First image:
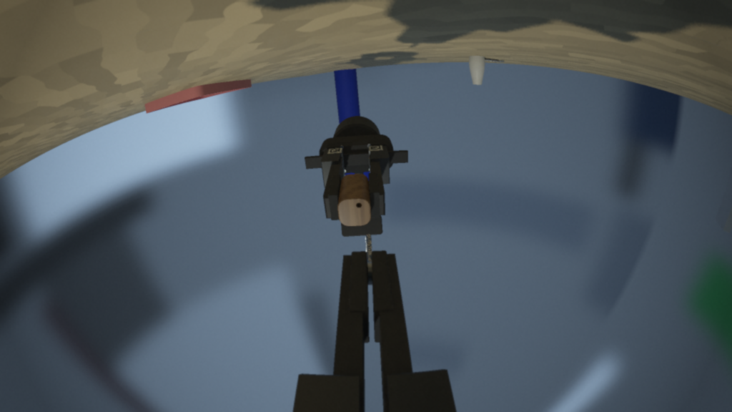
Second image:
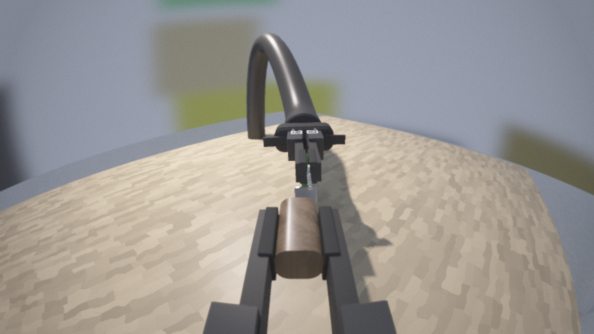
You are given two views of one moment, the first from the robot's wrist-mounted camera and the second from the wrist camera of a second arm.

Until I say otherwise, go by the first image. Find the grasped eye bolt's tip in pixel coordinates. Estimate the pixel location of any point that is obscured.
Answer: (368, 236)
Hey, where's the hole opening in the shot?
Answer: (358, 205)
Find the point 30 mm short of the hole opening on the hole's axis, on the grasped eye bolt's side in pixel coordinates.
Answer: (358, 225)
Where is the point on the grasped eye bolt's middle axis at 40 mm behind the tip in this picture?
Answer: (369, 275)
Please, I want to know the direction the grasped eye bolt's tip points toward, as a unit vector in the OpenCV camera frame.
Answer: [-0.01, -0.46, 0.89]
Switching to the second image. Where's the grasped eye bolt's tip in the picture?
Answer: (310, 188)
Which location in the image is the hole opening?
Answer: (304, 219)
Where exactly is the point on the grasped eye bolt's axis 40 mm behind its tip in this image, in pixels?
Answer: (308, 170)
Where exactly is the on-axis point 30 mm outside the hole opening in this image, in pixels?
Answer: (303, 197)
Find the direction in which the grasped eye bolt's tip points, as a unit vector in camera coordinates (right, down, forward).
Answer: [0.00, 0.40, -0.92]
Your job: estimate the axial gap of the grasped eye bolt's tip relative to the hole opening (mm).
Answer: 43.7 mm
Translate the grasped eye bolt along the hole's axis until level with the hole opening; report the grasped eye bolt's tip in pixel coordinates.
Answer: (313, 218)
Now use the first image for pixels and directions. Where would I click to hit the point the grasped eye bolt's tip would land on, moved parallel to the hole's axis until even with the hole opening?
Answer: (367, 205)
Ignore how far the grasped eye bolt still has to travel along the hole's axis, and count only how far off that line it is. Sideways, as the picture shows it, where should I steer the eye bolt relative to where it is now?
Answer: Further left
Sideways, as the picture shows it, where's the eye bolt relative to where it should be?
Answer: Too far right
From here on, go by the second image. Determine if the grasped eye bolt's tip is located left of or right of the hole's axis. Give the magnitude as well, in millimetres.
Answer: Right, 6.7 mm
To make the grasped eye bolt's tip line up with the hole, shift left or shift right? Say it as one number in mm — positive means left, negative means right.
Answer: 6.7
